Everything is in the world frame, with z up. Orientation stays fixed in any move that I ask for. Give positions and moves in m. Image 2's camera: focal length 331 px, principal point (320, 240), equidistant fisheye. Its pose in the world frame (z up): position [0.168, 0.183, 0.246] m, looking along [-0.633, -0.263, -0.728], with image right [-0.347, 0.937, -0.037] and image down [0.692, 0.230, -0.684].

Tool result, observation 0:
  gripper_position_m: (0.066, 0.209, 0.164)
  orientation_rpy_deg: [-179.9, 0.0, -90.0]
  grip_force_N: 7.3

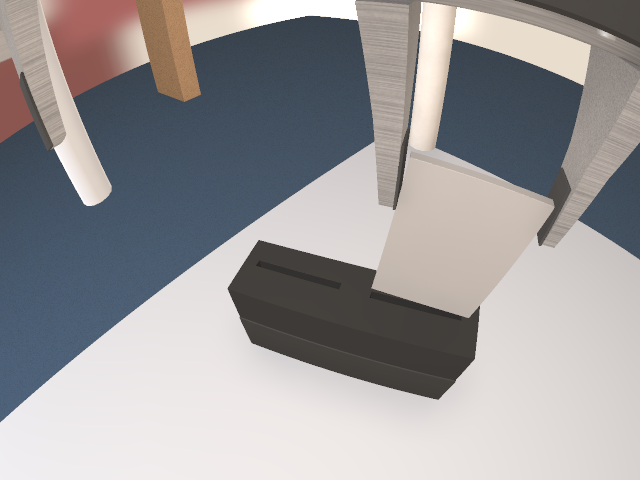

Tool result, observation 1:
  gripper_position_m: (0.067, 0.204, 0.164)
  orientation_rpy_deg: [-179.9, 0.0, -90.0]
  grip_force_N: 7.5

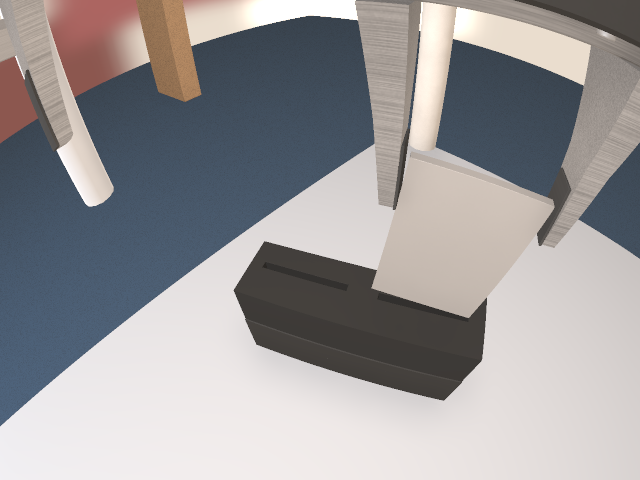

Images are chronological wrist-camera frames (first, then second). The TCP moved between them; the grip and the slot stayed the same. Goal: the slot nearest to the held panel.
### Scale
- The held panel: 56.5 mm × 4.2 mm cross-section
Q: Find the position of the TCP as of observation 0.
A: (0.066, 0.209, 0.164)
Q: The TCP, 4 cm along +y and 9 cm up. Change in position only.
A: (0.000, 0.040, 0.090)
